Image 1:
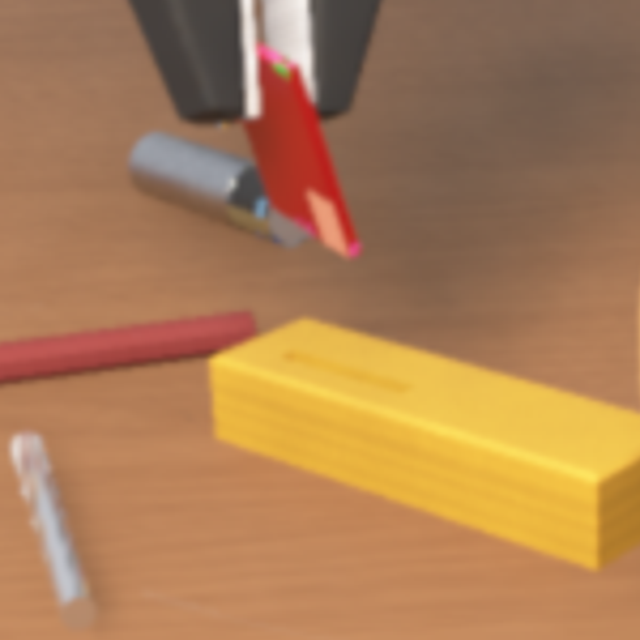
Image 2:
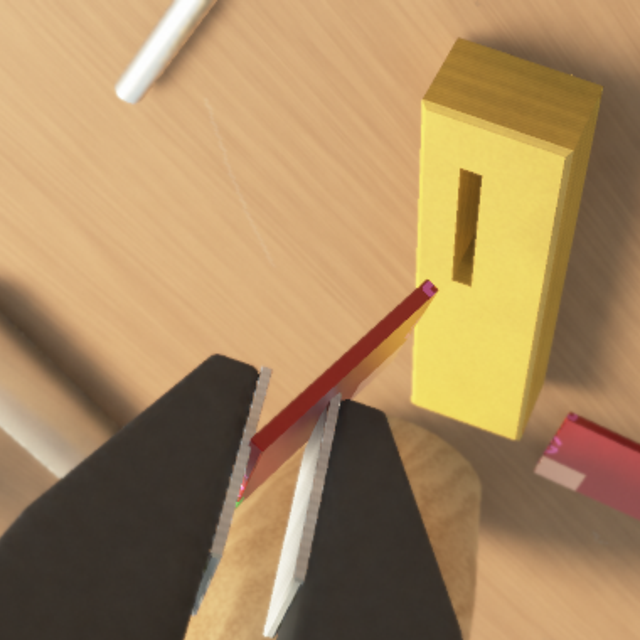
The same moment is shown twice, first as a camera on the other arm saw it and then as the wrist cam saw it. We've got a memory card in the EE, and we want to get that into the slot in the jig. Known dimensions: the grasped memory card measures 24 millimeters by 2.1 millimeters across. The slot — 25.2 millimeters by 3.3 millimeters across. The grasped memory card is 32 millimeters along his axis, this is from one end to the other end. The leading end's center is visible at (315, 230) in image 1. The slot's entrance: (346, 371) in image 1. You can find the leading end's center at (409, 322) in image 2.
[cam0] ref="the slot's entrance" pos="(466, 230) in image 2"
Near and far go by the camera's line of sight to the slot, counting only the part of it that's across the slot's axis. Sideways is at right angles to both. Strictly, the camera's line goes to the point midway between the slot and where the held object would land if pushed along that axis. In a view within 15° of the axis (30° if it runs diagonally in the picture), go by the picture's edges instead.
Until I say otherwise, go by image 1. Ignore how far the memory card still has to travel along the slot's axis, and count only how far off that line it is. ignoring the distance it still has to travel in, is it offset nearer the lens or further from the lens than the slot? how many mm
further from the lens, 3 mm

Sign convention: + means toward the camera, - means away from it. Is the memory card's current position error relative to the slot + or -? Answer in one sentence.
The error is -.

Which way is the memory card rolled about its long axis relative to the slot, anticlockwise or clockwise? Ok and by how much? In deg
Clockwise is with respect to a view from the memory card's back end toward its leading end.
17.9 deg clockwise

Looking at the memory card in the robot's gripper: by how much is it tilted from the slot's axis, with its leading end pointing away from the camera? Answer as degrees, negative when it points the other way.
12.0

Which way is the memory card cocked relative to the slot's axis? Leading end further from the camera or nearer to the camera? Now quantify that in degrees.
12.0 deg further
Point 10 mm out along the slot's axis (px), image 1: (342, 310)
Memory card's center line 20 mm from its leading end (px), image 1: (277, 117)
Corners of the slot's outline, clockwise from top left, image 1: (279, 356), (294, 350), (415, 386), (400, 393)
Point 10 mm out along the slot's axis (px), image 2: (441, 279)
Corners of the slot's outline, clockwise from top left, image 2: (460, 167), (482, 175), (471, 287), (451, 280)
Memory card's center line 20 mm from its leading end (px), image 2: (308, 415)
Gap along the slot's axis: 22 mm
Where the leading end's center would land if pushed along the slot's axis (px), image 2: (466, 210)
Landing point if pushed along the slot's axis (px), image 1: (324, 365)
